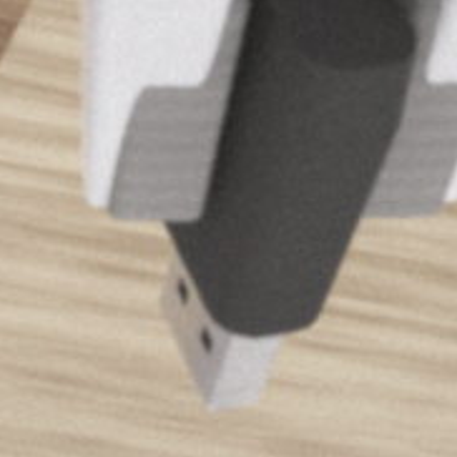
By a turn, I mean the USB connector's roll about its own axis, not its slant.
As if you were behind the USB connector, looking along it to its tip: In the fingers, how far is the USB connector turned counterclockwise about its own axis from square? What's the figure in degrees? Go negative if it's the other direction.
13

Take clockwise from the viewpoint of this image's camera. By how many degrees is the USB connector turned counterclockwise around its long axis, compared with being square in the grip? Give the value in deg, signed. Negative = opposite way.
13
